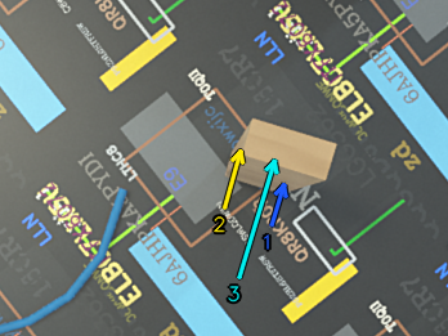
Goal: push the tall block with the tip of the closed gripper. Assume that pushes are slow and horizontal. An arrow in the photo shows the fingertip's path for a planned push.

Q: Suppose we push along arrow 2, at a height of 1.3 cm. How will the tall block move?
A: It slides, and turns clockwise by about 40° (seen from above).
